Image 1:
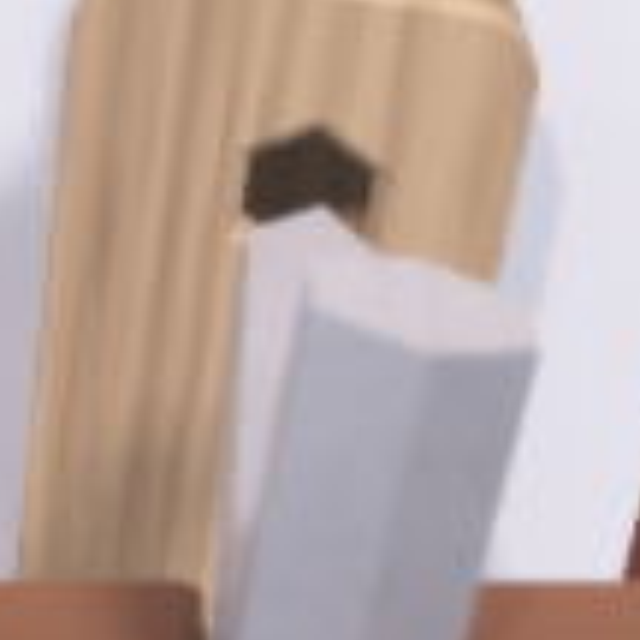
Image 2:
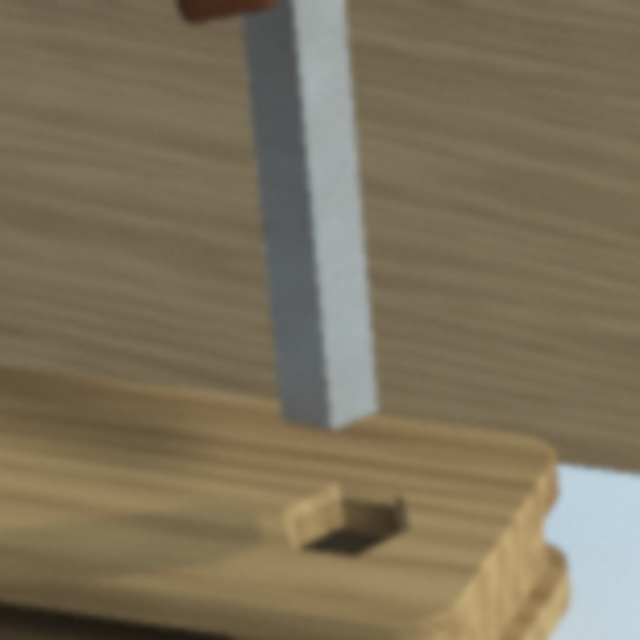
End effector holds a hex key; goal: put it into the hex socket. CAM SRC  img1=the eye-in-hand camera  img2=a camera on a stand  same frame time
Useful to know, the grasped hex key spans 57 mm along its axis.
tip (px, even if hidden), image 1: (307, 274)
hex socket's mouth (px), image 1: (307, 204)
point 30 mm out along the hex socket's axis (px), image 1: (307, 413)
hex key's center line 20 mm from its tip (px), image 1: (309, 408)
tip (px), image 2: (328, 405)
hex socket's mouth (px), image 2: (346, 520)
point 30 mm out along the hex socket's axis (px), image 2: (300, 202)
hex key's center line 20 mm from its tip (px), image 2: (308, 191)
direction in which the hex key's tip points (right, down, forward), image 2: [0.00, 0.76, 0.66]
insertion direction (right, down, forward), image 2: [0.05, 0.76, 0.64]
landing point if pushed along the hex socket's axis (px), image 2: (344, 519)
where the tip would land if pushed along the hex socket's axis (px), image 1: (307, 207)

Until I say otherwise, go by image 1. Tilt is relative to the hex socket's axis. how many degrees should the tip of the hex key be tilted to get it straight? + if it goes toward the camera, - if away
+2.9°

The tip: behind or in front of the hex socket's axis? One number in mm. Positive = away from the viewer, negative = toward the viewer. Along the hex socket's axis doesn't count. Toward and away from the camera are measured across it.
0
